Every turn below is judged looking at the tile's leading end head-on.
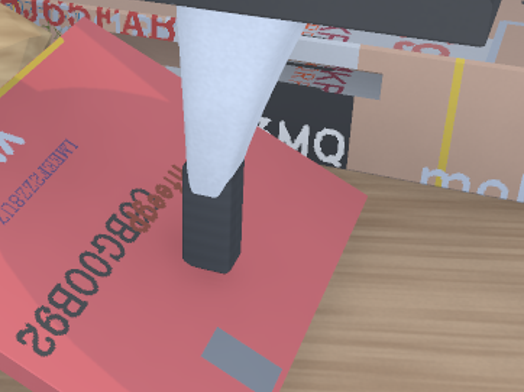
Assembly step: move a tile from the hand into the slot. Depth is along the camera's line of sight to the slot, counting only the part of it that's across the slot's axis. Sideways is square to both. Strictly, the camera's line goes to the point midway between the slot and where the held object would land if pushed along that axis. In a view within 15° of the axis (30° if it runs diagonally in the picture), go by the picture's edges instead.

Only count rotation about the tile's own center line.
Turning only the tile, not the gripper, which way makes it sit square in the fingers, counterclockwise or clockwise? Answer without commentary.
Clockwise
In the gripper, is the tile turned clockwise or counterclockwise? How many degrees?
Counterclockwise, 26°
